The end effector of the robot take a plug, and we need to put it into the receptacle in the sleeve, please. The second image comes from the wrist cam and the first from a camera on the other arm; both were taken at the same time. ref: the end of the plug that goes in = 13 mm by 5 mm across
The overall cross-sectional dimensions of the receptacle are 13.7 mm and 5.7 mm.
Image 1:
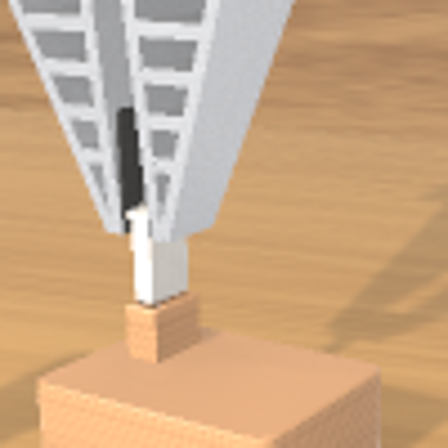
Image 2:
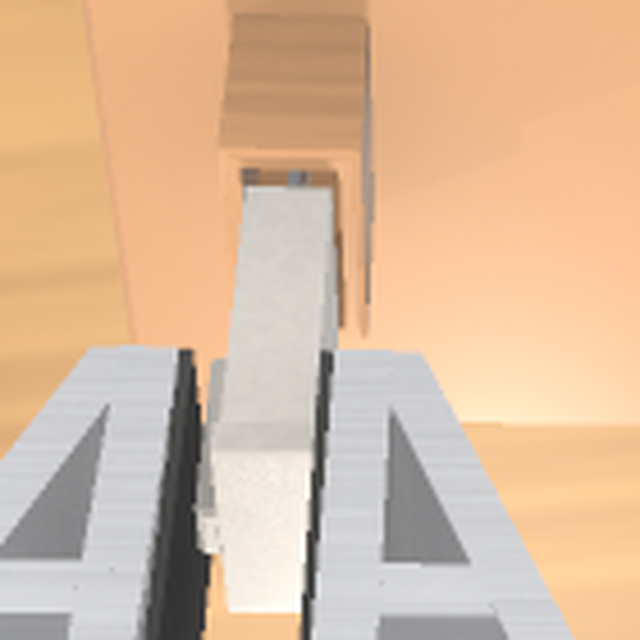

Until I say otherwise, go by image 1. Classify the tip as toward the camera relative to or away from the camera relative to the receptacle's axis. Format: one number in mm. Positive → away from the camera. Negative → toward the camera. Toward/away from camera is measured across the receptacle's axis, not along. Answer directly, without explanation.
0.0
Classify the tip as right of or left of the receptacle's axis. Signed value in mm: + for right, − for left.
0.0
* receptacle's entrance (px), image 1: (163, 298)
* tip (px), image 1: (162, 295)
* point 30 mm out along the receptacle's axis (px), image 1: (156, 169)
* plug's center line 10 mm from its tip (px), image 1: (160, 253)
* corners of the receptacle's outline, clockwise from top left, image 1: (134, 304), (171, 288), (191, 292), (153, 308)
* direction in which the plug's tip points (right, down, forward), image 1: [0.00, 0.93, 0.37]
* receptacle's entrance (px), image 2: (294, 251)
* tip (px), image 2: (294, 260)
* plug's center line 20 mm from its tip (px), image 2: (271, 520)
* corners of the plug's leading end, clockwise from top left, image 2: (245, 182), (332, 184), (339, 333), (258, 332)
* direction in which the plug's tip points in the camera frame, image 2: [-0.05, -0.75, 0.66]
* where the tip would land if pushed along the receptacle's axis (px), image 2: (294, 251)
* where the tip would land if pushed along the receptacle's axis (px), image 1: (163, 298)
